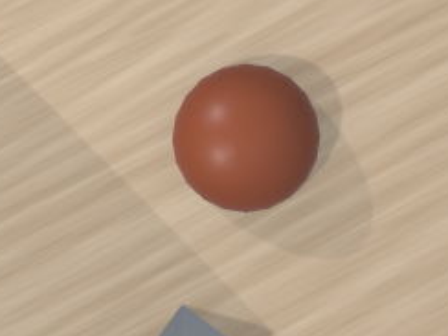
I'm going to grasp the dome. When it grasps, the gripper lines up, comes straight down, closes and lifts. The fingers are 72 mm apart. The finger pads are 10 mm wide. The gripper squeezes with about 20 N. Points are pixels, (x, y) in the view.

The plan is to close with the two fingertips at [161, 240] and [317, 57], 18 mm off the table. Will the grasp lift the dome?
No.
